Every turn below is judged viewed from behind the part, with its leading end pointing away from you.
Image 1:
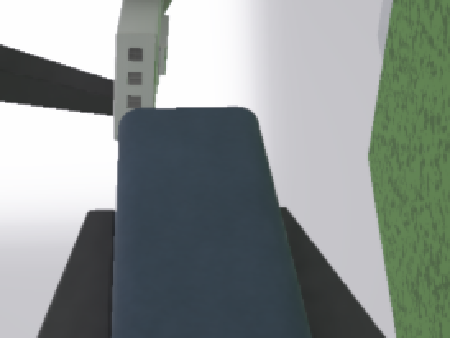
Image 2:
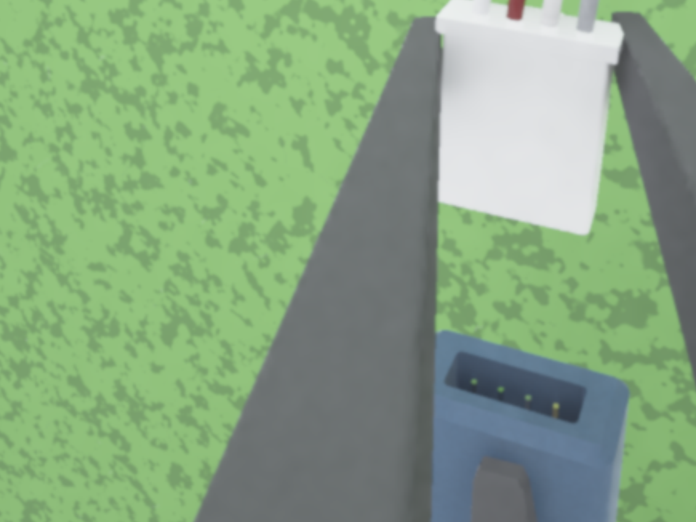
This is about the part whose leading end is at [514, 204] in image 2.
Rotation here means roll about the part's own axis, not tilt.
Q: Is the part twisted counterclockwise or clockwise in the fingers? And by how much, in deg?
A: 16.5 degrees clockwise
